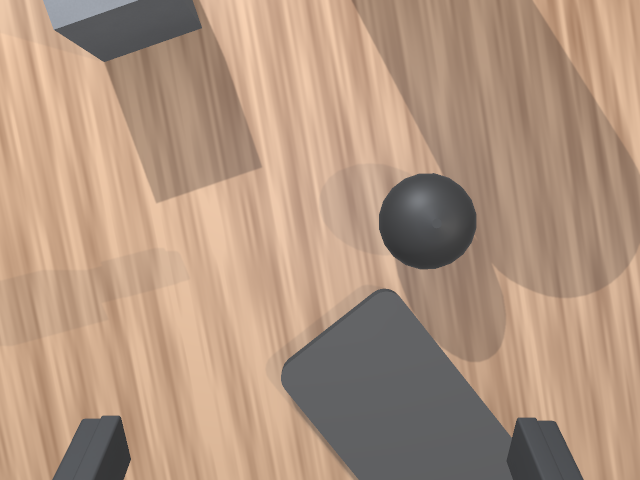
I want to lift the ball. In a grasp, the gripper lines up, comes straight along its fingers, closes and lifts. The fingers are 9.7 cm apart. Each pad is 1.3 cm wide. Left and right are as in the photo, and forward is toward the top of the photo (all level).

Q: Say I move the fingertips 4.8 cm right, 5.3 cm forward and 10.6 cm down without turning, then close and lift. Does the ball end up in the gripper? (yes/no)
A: yes

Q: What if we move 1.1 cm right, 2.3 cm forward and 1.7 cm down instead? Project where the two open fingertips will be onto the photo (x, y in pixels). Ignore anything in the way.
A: (183, 330) and (530, 332)
